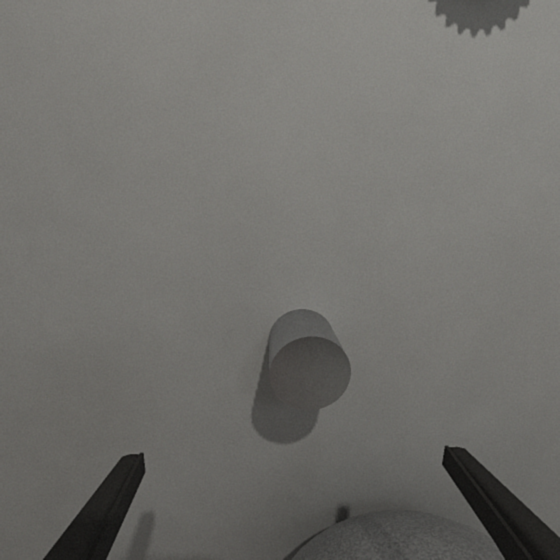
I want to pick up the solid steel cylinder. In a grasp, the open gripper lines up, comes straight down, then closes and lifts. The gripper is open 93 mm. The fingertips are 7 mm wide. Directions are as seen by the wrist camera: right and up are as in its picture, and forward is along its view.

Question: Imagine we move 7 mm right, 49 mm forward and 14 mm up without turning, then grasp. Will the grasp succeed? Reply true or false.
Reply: true
